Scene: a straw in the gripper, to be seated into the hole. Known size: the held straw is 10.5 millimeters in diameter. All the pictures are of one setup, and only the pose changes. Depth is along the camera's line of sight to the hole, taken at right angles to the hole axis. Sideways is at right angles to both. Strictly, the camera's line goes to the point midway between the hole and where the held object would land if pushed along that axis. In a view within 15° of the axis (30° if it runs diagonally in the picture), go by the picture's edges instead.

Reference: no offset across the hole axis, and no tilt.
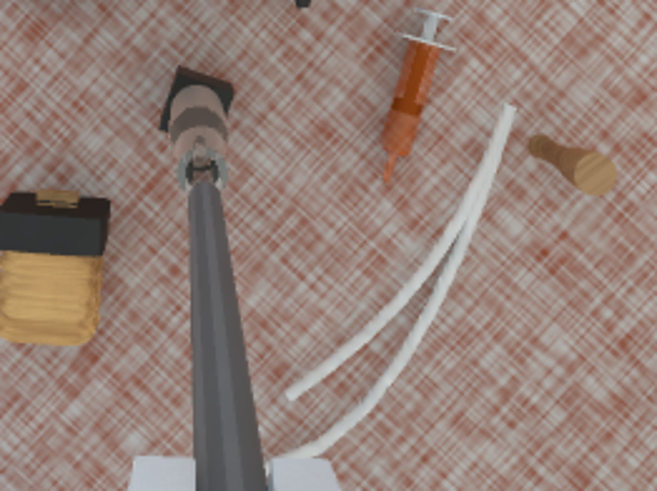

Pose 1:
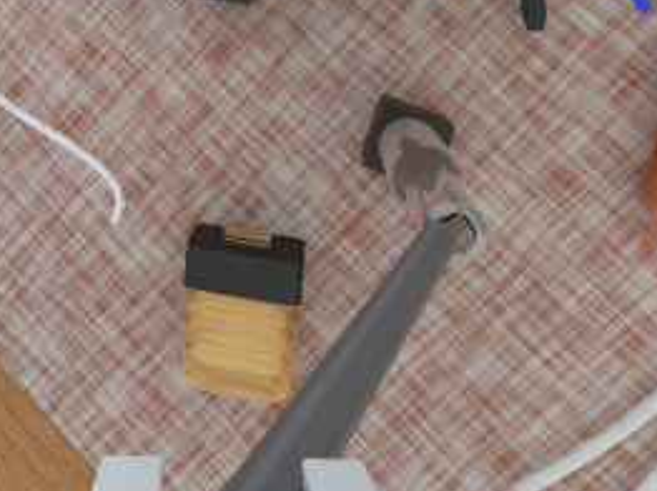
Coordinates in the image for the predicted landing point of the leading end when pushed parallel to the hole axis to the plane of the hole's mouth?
(437, 237)

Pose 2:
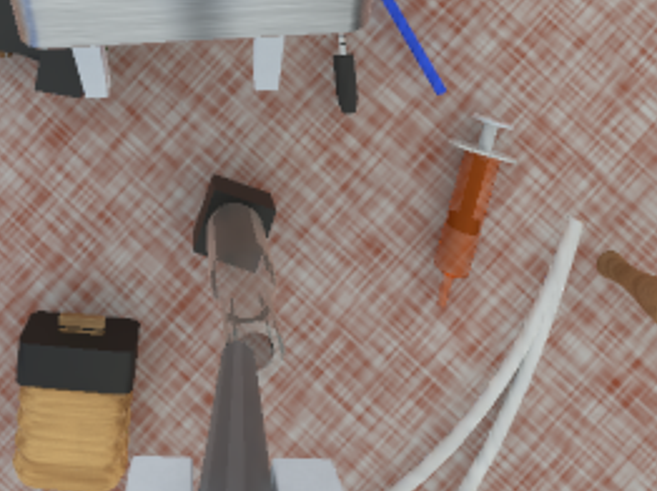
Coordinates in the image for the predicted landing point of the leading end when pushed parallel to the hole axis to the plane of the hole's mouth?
(236, 349)

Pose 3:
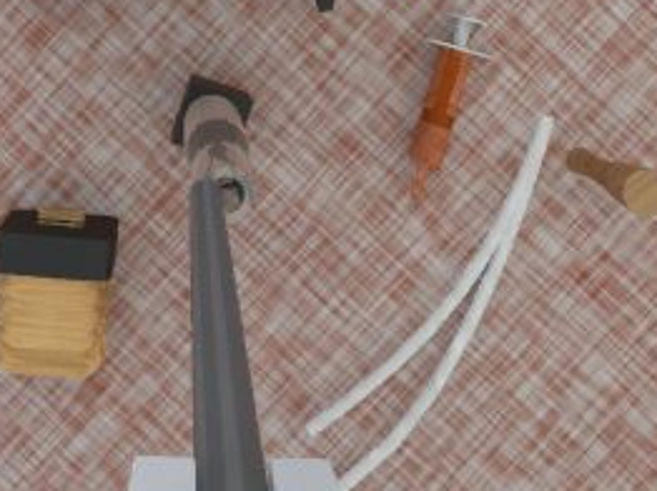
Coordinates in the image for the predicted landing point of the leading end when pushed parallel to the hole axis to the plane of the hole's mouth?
(205, 194)

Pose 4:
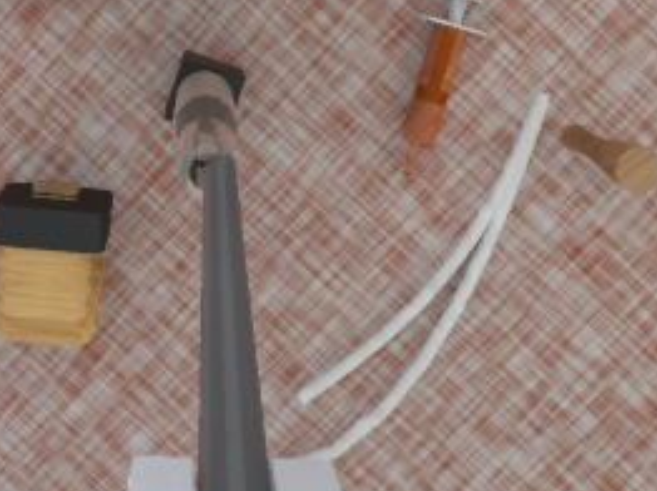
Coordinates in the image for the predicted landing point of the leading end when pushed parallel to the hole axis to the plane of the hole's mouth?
(219, 172)

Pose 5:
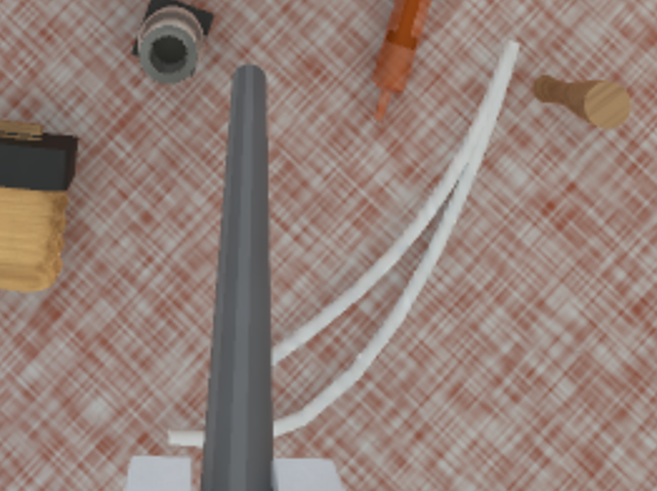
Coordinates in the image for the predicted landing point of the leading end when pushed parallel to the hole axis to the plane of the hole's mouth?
(247, 77)

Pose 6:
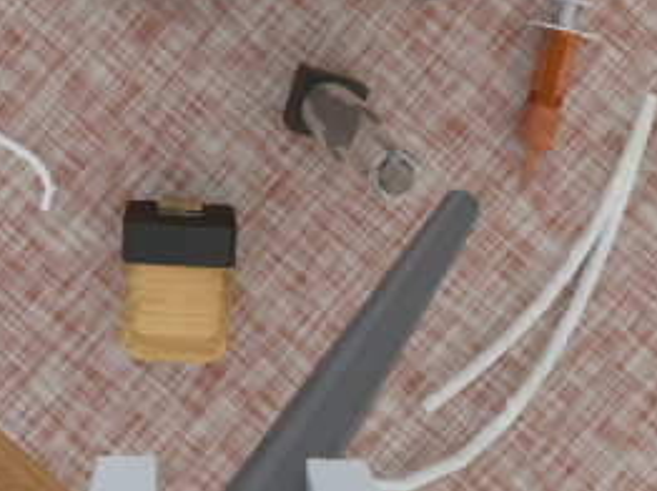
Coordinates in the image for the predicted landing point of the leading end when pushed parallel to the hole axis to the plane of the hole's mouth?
(426, 177)

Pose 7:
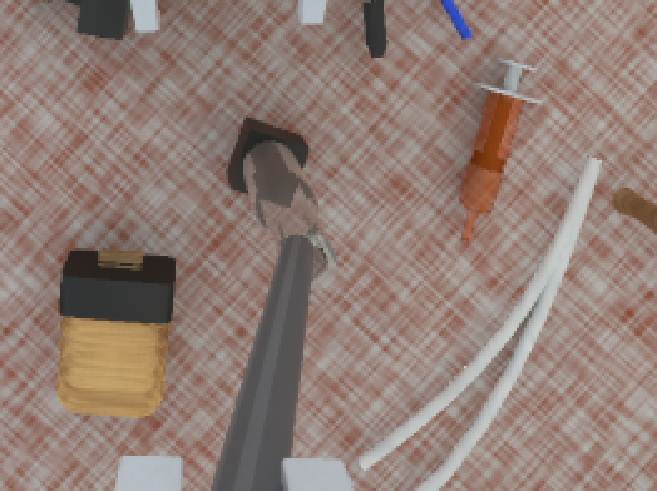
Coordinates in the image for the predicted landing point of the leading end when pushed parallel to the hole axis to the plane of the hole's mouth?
(292, 237)
